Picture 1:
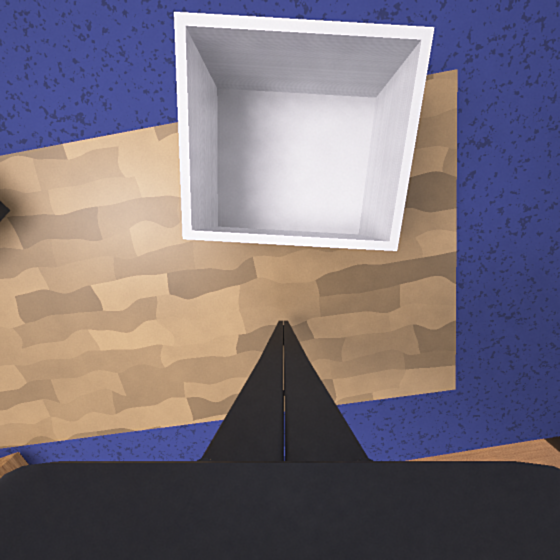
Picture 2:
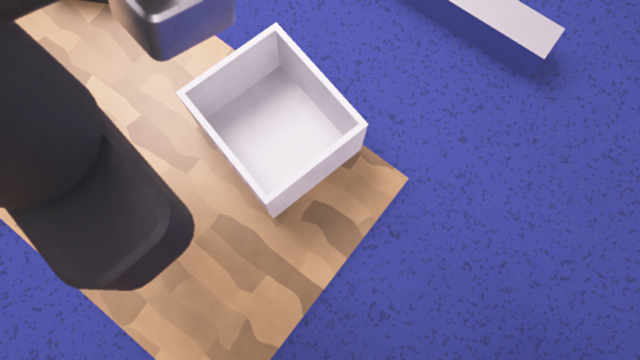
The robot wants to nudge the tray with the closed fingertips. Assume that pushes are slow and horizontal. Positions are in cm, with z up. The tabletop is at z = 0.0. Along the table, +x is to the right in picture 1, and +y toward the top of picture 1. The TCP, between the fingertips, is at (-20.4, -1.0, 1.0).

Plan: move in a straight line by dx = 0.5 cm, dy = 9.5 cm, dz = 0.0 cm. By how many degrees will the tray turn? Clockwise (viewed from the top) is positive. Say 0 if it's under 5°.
0

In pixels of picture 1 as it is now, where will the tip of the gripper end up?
(292, 171)

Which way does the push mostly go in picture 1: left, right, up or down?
up
